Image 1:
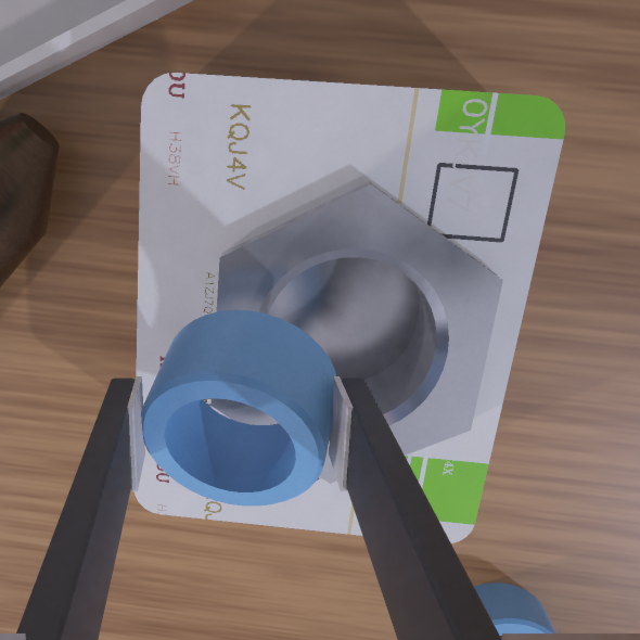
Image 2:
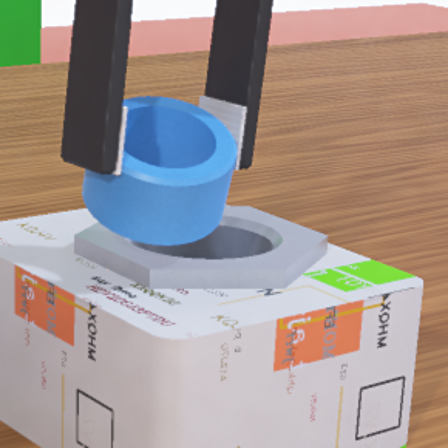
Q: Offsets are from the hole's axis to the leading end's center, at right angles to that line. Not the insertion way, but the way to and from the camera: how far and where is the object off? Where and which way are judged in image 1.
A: 2.5 mm too far from the camera

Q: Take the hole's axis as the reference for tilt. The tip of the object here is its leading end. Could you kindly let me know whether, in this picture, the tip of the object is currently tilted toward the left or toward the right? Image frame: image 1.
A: The tip is tilted toward the right.

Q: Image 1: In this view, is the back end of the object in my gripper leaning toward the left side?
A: Yes

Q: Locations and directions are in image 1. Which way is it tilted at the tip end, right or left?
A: right

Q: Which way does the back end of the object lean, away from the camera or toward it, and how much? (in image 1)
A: Away from the camera, 22 degrees.

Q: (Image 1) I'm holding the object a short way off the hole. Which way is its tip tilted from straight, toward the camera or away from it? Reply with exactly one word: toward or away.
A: toward

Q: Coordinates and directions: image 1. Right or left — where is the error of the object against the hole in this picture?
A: Left
